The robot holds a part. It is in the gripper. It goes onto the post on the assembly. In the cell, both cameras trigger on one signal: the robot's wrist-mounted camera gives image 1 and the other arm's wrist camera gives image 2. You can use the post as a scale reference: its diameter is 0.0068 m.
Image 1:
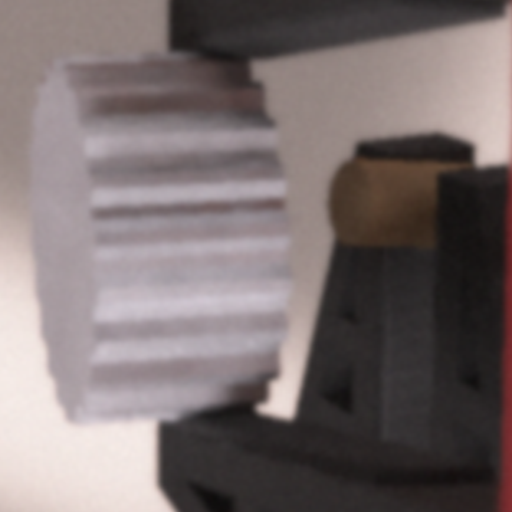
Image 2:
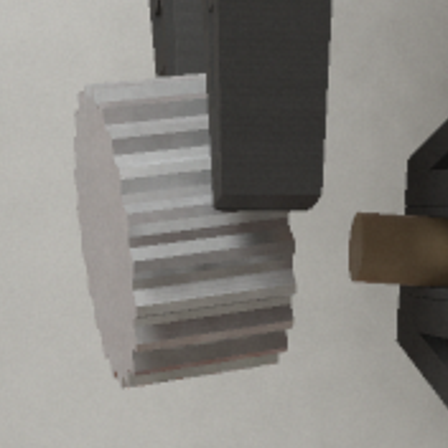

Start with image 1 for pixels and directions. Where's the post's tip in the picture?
(349, 202)
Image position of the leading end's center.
(238, 231)
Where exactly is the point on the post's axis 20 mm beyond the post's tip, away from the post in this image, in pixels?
(117, 193)
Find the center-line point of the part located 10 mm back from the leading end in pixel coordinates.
(109, 238)
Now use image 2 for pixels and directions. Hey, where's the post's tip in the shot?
(355, 246)
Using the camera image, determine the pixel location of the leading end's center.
(250, 218)
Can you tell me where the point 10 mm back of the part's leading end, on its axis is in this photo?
(143, 232)
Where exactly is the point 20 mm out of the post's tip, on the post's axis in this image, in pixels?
(144, 233)
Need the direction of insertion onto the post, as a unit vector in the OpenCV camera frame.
[0.98, 0.07, 0.20]
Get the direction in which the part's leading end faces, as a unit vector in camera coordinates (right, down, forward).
[0.94, -0.12, 0.33]
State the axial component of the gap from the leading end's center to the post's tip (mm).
10.6 mm
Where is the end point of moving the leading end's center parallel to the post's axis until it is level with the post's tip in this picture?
(361, 225)
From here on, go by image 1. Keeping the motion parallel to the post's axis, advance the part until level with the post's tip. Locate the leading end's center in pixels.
(358, 234)
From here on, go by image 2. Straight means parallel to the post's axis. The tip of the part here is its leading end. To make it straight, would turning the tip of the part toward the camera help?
Yes
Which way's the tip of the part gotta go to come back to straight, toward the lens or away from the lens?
Toward
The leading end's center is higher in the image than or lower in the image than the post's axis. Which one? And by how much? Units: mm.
Higher, 2.0 mm
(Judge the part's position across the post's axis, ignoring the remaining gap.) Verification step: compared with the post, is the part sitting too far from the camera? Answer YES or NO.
NO
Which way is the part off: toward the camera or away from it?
Toward the camera, 2.2 mm.
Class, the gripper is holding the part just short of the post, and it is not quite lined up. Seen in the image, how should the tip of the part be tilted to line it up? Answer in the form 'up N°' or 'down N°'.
down 11°
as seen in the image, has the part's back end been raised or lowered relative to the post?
it's been lowered.
